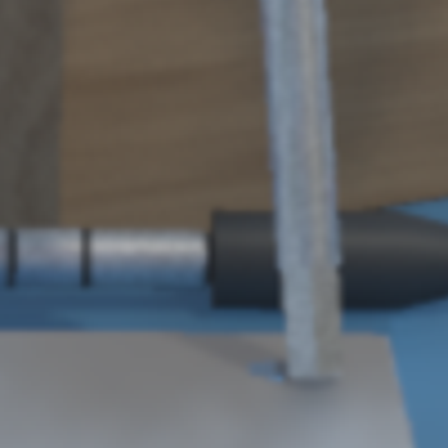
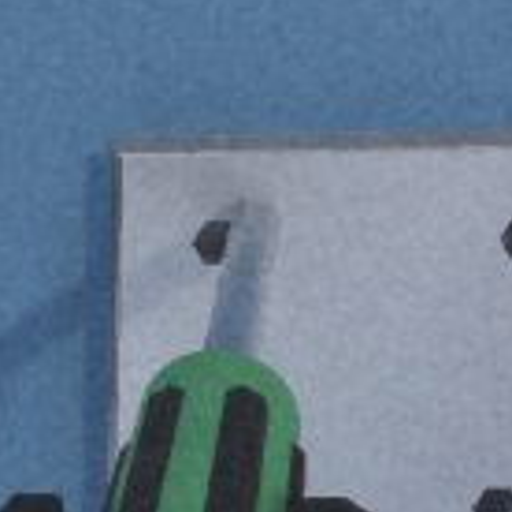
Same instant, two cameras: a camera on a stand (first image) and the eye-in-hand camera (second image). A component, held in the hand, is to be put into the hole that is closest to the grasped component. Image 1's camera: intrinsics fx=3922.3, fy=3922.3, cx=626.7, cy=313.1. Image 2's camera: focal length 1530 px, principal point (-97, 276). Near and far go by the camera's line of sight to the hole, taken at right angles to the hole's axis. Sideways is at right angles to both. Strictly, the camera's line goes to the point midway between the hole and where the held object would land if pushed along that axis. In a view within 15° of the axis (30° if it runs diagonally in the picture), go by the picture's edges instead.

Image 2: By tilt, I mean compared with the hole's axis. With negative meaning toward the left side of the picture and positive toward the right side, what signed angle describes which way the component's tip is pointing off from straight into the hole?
+14°

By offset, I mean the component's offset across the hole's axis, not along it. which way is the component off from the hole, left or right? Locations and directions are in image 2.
right

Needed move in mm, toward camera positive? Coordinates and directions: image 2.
-1 mm

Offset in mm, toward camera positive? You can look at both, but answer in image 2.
1 mm
